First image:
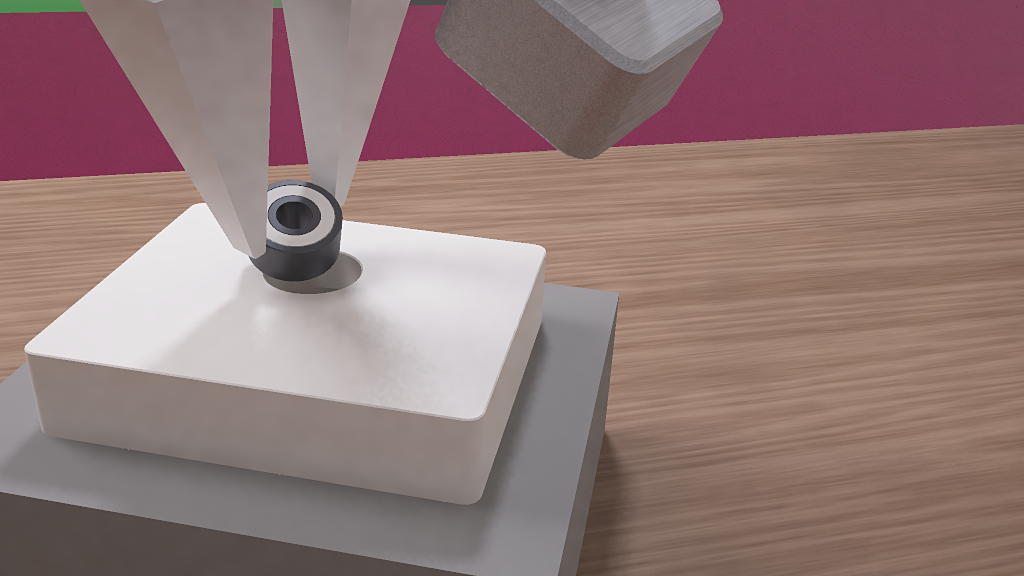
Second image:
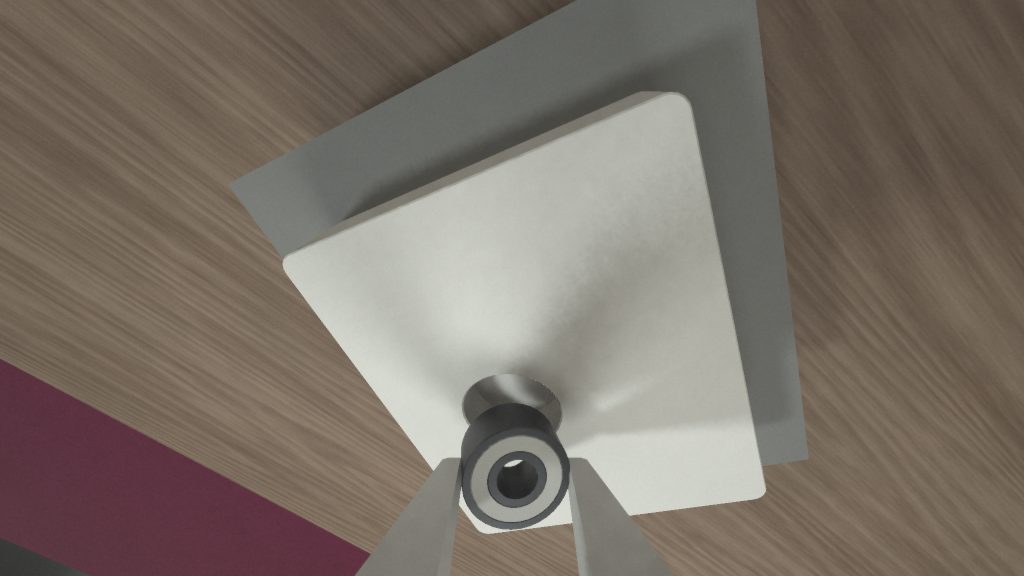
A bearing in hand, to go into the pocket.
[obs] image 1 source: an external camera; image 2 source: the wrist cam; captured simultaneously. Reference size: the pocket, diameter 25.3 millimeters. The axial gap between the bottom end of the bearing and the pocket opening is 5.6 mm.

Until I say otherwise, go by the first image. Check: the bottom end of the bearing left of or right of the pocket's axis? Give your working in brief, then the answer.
Leading end at (293, 244), pocket at (313, 270)
Gap along the axis ≈ 5.6 mm
Pushed straight in, it lands at (294, 263)
Its miss has a component of 18.3 px left
Scale that way ≈ 3.85 px/mm
Offset = 18.3 / 3.85 = 4.8 mm
Answer: Left
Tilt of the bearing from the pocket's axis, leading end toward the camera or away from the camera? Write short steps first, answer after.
If it were straight, the bearing would be seen about 64° from end-on
It's seen about 39° from end-on
Its tail end leans 64 - 39 = 25° toward the camera, so its leading end points away from the camera
Answer: Away
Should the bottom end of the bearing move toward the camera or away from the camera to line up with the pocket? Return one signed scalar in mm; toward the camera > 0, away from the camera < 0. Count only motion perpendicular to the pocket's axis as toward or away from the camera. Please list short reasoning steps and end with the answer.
The first image: leading end at (293, 244), pocket at (313, 270)
The second image: leading end at (509, 449), pocket at (511, 413)
Let g be the gap along the axis, d the offset away from the first image's camera, and s the offset to the right in the first image
s ≈ -4.8 mm
In the first image it looks 7.1 mm out along the axis: 0.89 g + 0.46 d = 7.1
In the second image it looks 0.9 mm across the axis (right is positive): -0.62 d - 0.79 s = 0.9
Solving: g = 5.6 mm, d = 4.7 mm
Answer: 4.7
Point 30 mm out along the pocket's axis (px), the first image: (307, 163)
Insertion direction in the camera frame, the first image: [-0.04, 0.88, 0.48]
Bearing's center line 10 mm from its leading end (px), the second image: (516, 474)
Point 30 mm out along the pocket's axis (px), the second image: (492, 538)
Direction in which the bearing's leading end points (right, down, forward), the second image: [-0.16, -0.12, 0.98]
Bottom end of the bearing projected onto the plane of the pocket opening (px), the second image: (512, 431)
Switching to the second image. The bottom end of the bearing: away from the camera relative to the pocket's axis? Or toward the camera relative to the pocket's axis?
Away
